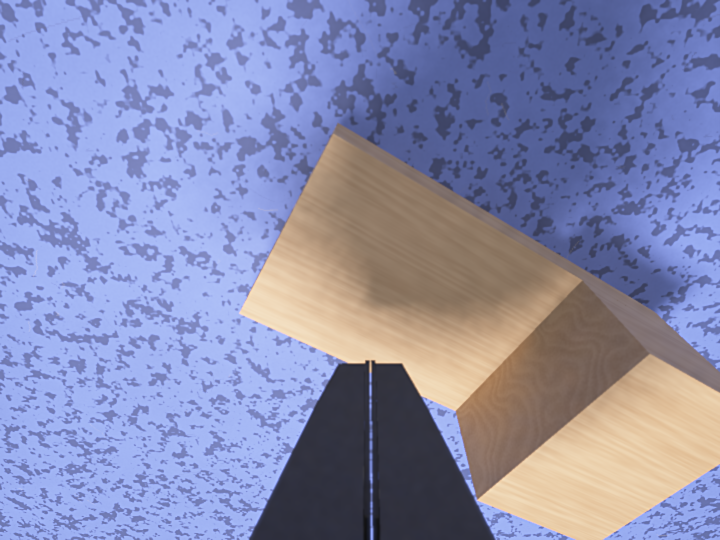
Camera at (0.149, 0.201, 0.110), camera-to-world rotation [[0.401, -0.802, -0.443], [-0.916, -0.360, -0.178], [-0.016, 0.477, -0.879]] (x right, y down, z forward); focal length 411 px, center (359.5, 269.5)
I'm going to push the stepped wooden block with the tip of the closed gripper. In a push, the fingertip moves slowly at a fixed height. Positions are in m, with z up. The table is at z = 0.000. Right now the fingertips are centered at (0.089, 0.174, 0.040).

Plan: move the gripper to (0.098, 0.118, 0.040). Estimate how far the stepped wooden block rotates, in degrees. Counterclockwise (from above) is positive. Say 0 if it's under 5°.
0

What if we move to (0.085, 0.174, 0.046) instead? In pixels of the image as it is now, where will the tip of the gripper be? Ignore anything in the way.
(360, 412)
